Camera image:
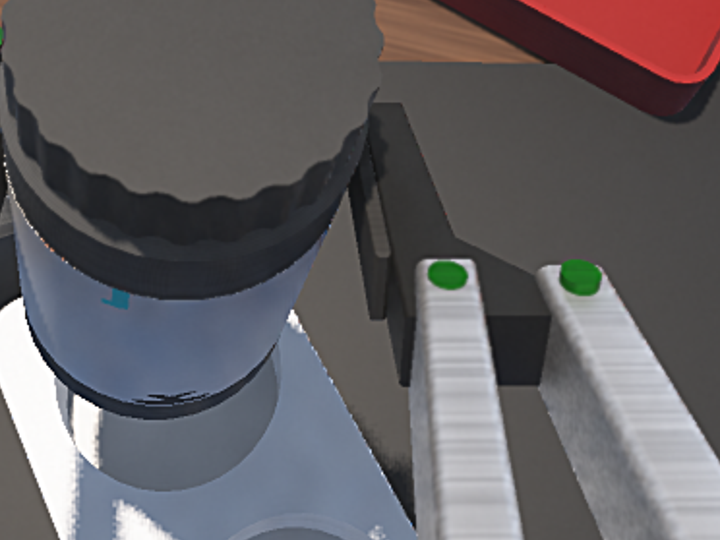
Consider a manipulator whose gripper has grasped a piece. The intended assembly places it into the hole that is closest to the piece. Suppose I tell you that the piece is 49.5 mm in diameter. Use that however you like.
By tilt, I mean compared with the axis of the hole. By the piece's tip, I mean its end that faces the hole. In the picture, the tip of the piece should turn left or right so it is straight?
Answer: right

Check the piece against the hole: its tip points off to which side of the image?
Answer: Left

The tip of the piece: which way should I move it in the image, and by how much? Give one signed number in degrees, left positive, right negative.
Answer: -6°

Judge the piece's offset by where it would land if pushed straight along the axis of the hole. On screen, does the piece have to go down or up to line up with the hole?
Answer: Down

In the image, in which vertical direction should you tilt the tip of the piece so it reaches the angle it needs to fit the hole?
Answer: Up
